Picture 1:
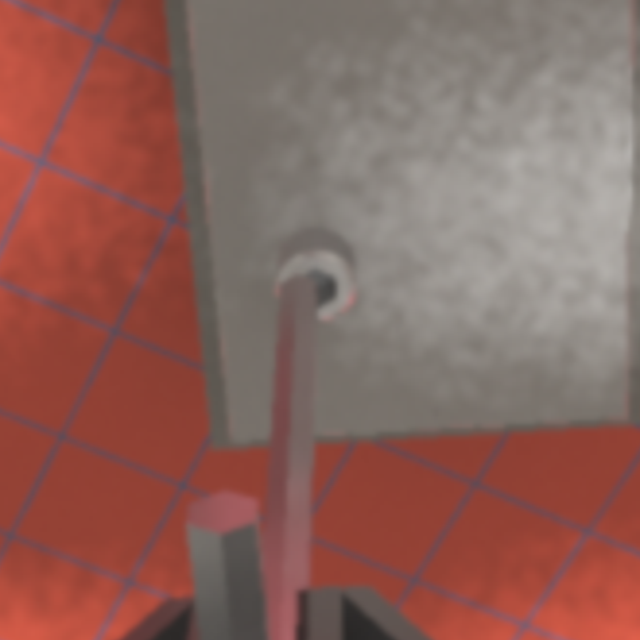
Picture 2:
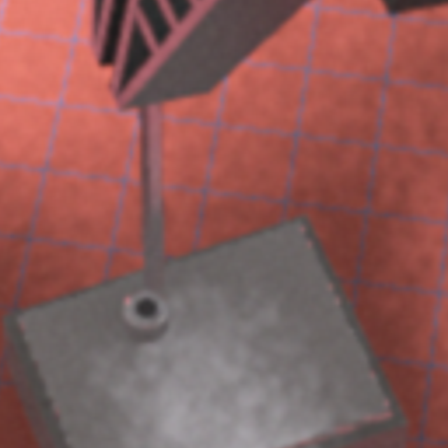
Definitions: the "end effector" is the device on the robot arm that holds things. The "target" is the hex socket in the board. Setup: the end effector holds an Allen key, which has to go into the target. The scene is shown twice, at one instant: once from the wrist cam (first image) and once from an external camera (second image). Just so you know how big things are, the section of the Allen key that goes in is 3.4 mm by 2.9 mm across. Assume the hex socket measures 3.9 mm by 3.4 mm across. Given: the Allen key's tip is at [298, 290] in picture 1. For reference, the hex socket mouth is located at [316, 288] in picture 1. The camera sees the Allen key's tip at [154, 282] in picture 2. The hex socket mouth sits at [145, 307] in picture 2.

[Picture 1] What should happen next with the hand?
Shift the Allen key 1 mm right and 2 mm away from the camera. Then slide it straight in.
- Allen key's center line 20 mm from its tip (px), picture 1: [293, 411]
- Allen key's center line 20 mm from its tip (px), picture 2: [152, 208]
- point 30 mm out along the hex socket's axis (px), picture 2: [142, 200]
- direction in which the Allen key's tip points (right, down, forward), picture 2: [-0.01, 0.59, 0.80]
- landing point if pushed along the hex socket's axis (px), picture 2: [154, 296]
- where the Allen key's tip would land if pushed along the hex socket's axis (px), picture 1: [298, 269]
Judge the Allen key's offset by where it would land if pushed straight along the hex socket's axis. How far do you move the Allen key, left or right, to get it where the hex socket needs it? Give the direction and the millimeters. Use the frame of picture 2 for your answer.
1 mm left
